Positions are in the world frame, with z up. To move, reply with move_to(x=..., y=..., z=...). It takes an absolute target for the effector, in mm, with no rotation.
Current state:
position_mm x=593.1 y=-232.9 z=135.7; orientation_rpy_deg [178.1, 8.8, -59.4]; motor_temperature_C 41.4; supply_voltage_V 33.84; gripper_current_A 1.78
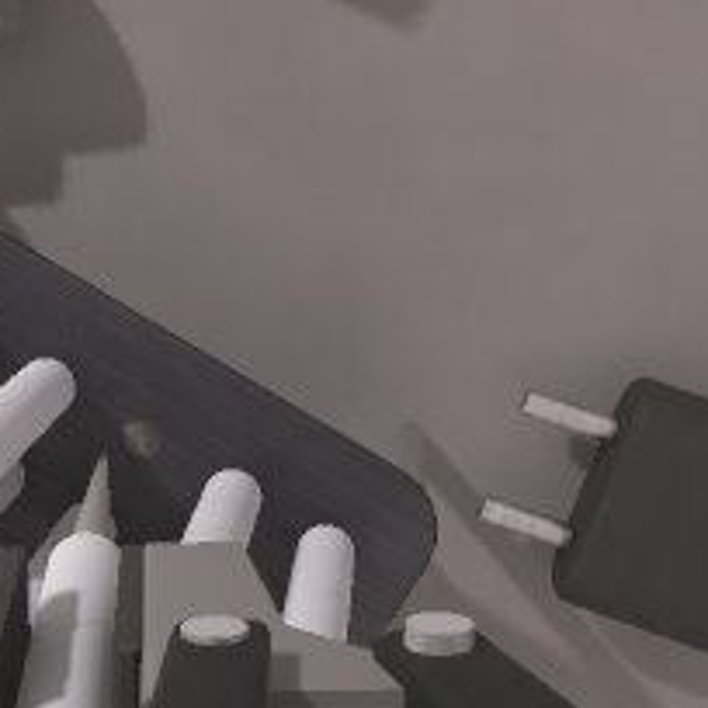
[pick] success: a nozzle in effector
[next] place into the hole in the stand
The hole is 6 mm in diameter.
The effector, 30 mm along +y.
move_to(x=593.1, y=-202.9, z=135.7)
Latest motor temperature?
41.4 C
